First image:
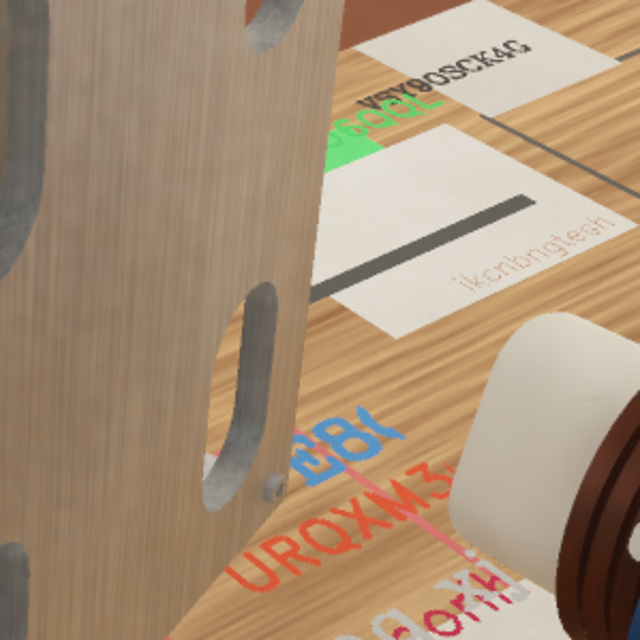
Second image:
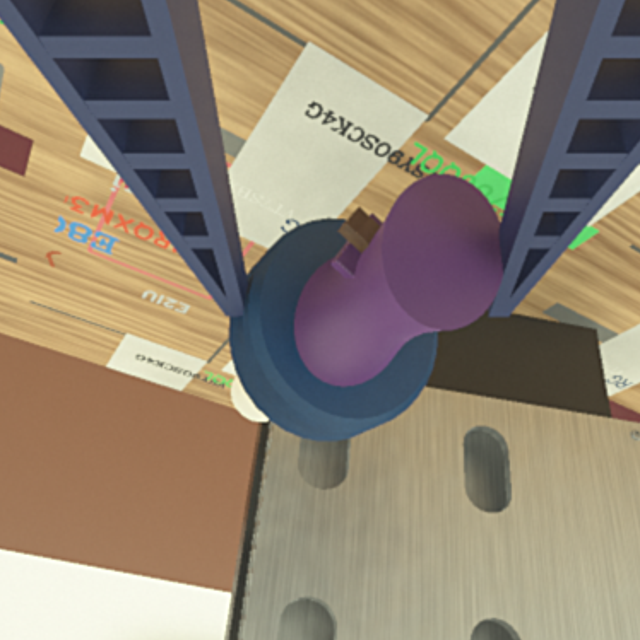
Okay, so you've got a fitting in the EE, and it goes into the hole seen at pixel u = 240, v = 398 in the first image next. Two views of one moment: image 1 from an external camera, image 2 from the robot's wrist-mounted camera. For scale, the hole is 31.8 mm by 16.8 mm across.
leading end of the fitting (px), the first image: (511,425)
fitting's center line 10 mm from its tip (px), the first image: (581,462)
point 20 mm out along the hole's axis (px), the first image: (400,461)
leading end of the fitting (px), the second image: (268,377)
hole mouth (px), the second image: (325,443)
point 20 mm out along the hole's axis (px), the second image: (337,417)
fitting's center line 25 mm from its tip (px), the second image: (308,348)
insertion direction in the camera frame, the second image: [-0.21, 0.51, 0.83]
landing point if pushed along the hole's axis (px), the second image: (260,413)
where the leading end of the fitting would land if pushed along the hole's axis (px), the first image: (317,353)

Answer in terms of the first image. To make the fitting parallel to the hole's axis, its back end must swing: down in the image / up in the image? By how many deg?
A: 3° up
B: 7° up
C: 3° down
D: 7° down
B

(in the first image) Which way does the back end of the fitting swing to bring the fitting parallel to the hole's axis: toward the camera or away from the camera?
away

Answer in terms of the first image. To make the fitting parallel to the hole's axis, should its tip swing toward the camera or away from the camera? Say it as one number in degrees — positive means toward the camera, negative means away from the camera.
+19

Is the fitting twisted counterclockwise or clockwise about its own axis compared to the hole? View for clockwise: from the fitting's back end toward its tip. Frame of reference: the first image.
clockwise

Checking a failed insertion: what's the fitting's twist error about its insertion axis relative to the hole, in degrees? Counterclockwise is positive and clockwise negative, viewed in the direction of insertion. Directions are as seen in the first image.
-24°

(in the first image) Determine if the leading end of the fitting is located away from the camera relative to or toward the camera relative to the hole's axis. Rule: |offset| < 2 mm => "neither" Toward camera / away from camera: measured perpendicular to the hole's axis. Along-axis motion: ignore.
away

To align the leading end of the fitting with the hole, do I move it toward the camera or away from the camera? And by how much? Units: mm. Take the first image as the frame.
21.8 mm toward

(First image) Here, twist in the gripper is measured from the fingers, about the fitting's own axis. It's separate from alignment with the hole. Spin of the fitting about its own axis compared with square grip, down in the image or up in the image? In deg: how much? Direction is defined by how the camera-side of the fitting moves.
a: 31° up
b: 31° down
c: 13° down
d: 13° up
a

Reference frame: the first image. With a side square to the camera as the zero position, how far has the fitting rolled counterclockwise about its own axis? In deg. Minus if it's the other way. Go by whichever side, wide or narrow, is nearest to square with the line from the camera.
+17

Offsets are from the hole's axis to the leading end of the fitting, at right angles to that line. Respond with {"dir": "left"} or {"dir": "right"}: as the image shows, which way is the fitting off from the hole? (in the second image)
{"dir": "left"}

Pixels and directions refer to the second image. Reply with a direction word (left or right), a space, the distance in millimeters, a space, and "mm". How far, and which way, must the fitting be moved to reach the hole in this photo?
right 23.3 mm

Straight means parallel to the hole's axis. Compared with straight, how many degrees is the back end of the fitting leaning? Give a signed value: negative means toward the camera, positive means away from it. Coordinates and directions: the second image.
-2°

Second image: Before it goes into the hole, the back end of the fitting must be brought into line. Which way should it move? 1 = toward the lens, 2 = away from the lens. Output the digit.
2
